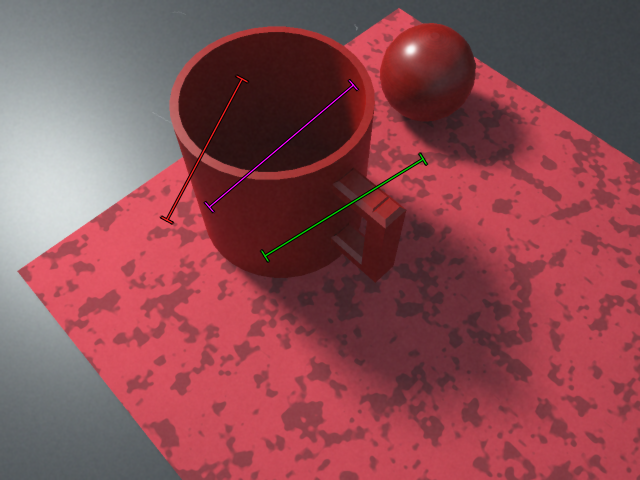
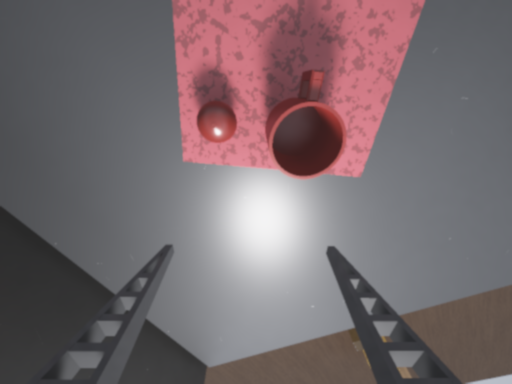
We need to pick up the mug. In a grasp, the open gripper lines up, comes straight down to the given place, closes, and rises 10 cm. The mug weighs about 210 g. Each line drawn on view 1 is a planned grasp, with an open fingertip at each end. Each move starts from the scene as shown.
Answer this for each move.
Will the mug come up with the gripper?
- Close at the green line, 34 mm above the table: Yes.
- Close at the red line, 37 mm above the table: No.
